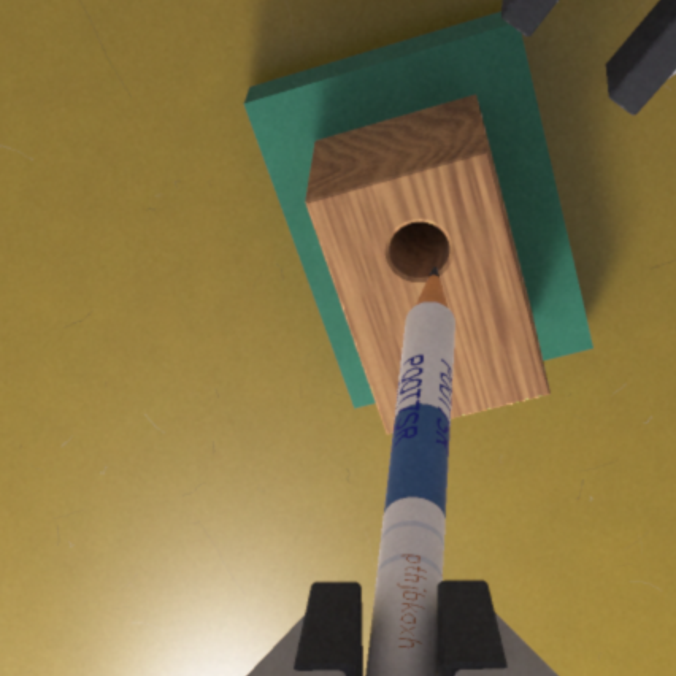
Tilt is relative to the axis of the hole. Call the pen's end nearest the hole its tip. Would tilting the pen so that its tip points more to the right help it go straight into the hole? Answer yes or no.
no
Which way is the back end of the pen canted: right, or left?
It's canted left.
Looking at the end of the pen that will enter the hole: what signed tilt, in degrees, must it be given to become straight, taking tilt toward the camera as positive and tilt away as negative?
-5°
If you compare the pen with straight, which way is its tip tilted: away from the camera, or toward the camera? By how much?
Toward the camera, 5 degrees
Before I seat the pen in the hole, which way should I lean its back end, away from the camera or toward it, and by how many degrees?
Toward the camera, by 5 degrees.
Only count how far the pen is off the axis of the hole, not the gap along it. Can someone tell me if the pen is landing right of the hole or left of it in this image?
It's landing right of it.
